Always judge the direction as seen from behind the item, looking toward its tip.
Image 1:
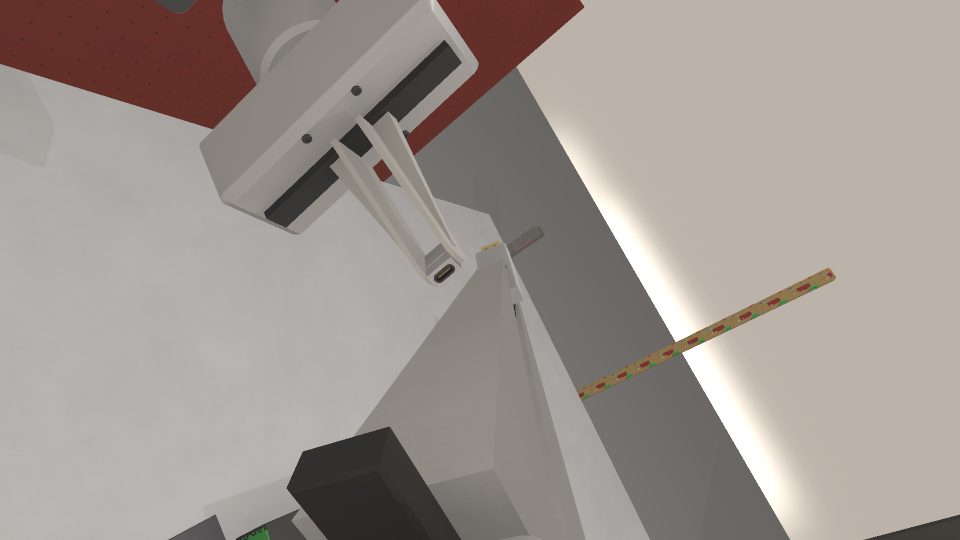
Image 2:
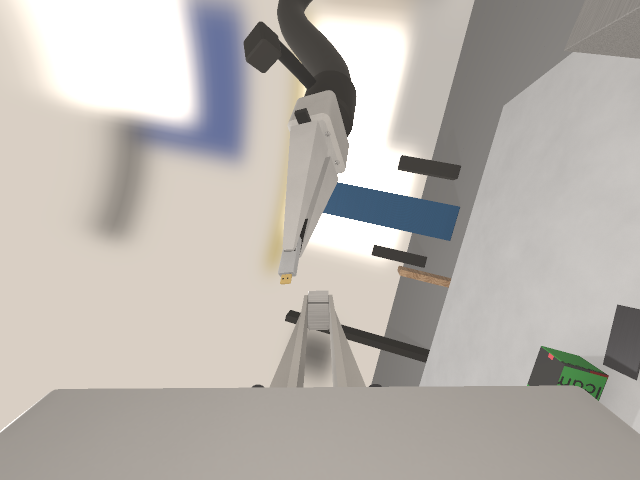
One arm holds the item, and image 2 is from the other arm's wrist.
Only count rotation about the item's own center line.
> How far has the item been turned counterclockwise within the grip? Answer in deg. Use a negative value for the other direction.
-0.2
